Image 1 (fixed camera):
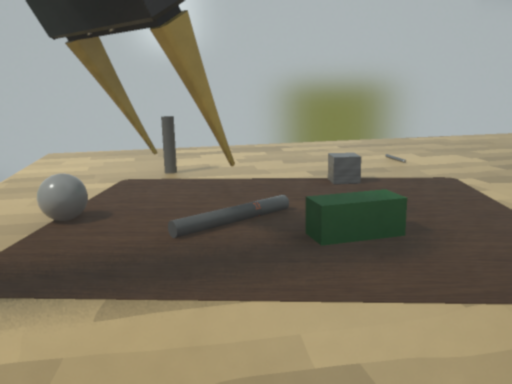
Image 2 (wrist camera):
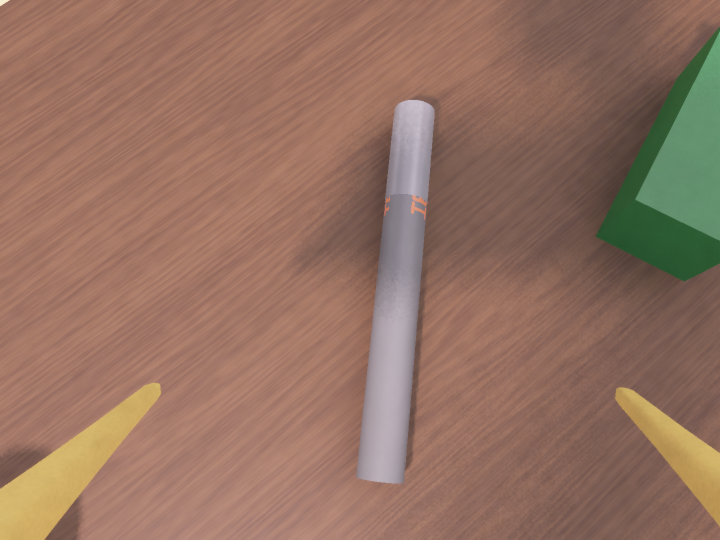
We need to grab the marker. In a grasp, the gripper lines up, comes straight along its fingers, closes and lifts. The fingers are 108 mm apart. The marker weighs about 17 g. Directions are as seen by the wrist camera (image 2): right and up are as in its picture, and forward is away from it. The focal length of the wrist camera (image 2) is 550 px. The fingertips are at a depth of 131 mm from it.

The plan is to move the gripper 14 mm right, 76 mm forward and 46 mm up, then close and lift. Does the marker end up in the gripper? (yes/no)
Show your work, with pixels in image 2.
Open fingertips: (270, 225) and (558, 224)
Their height above the table: 9 mm
Way in: clear.
The fingers overlap it by 9 mm from their tips.
Width at the pads: 16 mm
Once gripped, the pads press on it about 10° from head-on.
Weight: about 17 g
Center of mass: (399, 277)
The pads can hold that.
Answer: yes
